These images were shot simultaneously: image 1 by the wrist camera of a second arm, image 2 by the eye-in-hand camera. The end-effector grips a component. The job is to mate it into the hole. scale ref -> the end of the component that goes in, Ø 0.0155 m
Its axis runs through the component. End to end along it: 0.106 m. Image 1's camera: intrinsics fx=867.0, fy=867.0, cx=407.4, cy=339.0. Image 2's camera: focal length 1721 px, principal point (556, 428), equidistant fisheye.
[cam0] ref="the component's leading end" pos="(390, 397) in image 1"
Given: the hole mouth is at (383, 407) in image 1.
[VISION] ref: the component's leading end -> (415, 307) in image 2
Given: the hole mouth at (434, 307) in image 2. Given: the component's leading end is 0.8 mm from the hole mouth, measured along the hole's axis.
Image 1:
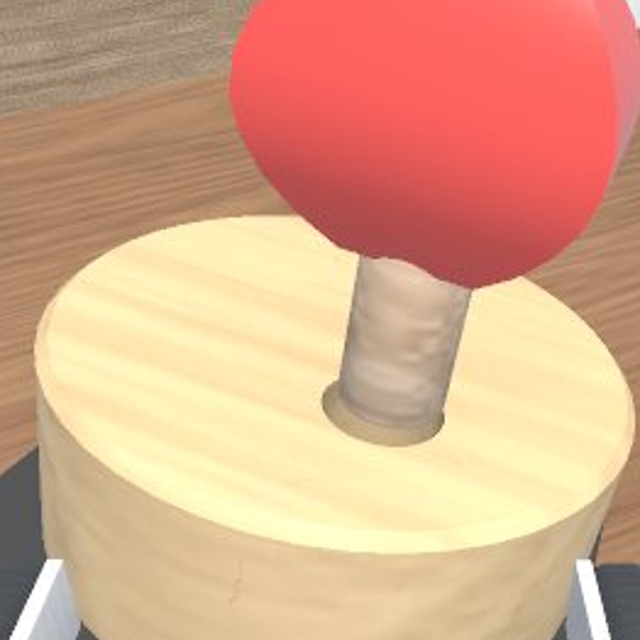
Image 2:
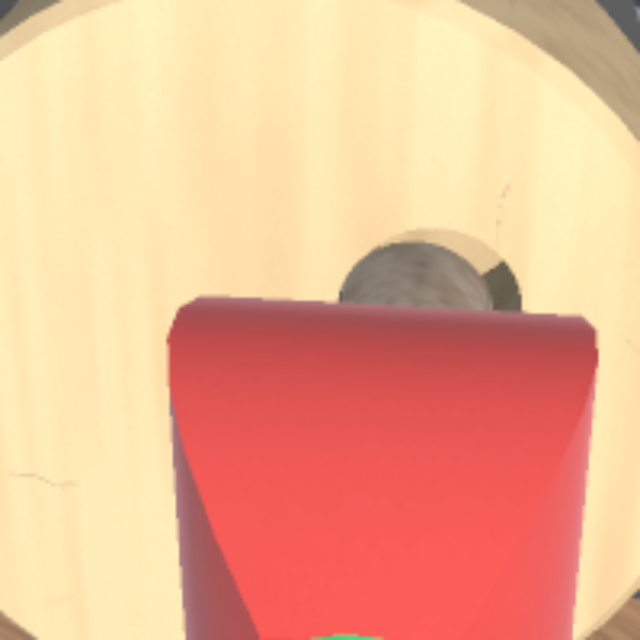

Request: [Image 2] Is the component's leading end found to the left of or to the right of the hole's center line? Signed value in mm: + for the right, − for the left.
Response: -1.9
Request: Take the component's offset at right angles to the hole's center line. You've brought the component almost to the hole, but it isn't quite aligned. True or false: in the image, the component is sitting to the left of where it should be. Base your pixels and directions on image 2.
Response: True
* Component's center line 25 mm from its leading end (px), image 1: (423, 238)
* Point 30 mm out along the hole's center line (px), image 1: (423, 212)
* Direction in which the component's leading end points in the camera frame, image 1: [-0.18, 0.85, 0.50]
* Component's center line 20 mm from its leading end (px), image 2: (400, 411)
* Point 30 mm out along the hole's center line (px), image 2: (414, 471)
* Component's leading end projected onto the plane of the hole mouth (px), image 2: (416, 304)
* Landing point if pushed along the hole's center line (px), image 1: (389, 401)
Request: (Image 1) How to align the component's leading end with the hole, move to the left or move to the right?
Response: Left
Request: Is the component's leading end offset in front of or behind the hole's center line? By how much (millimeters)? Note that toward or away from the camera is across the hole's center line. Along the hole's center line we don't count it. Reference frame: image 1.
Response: 1.7 mm behind
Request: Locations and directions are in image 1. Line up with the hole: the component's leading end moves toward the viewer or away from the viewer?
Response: Toward
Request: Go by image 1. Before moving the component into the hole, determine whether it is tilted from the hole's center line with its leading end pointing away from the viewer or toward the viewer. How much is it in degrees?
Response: 0.0 deg
